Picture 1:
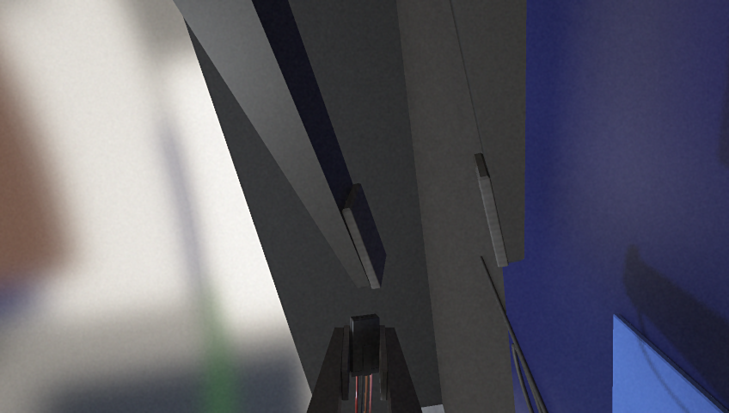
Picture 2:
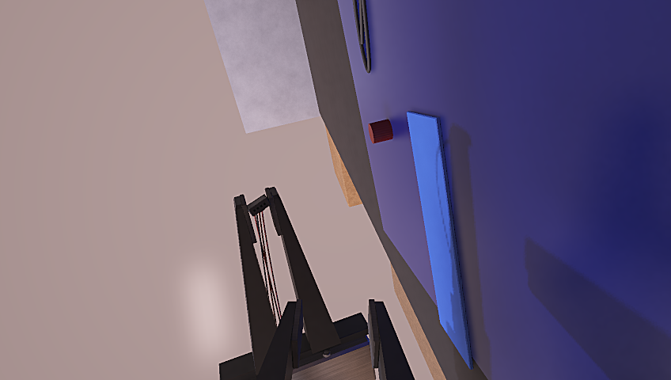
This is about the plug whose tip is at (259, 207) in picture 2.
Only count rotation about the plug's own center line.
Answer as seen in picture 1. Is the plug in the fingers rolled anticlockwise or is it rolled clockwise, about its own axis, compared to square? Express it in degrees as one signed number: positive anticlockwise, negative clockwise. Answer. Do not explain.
18
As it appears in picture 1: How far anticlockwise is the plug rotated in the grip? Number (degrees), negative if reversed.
18
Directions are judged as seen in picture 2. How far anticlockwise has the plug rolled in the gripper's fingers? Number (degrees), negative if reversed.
18
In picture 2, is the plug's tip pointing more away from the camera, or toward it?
toward
